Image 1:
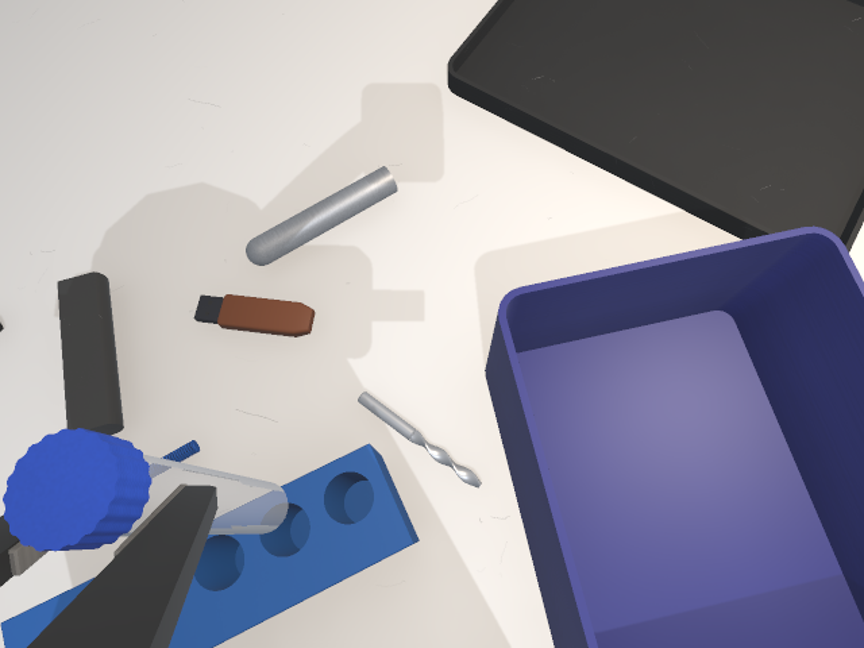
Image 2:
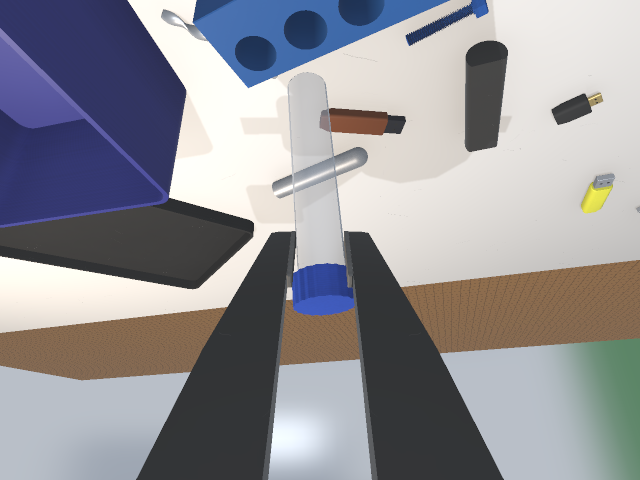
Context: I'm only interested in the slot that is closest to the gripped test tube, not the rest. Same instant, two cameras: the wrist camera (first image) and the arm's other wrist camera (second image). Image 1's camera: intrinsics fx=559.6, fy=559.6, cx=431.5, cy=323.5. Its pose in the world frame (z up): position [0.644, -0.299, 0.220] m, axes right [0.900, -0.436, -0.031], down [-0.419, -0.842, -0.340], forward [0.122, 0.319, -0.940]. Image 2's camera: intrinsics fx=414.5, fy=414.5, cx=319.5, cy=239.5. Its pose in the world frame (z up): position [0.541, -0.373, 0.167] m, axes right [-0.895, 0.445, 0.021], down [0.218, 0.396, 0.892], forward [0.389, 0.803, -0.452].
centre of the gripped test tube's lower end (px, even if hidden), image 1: (265, 507)
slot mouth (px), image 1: (284, 529)
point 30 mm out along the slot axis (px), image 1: (256, 530)
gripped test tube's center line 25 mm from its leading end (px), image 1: (230, 504)
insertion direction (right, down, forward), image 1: [0.03, 0.34, 0.94]
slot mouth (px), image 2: (305, 30)
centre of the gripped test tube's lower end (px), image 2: (306, 86)
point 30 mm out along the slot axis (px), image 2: (306, 85)
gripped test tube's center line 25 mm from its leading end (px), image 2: (310, 136)
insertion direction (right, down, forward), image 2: [-0.02, -0.89, 0.45]
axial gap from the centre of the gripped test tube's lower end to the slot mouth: 24 mm
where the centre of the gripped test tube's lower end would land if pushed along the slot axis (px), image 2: (306, 44)
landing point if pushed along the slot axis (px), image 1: (286, 509)
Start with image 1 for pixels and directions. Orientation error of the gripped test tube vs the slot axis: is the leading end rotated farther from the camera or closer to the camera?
closer
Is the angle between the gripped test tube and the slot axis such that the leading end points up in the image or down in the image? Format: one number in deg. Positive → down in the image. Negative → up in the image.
0
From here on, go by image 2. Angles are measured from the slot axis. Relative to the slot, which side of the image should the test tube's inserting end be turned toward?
Right
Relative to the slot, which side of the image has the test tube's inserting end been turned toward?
Left
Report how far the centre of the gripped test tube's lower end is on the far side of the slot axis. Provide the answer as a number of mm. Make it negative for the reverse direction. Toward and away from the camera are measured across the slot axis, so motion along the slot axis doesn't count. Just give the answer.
6
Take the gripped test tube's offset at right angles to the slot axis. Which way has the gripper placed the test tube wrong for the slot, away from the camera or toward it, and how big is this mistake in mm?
Away from the camera, 6 mm.
